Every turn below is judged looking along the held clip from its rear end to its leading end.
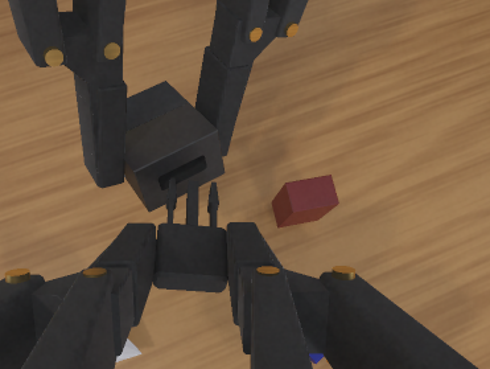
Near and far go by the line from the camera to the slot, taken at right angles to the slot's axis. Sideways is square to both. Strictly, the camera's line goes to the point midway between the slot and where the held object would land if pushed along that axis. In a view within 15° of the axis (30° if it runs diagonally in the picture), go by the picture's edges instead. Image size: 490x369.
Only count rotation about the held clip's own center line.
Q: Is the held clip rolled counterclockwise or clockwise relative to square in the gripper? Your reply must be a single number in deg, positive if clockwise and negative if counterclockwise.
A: +9
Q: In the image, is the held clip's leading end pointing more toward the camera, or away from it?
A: Away
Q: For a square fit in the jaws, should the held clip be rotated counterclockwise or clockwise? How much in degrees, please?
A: 9 deg counterclockwise
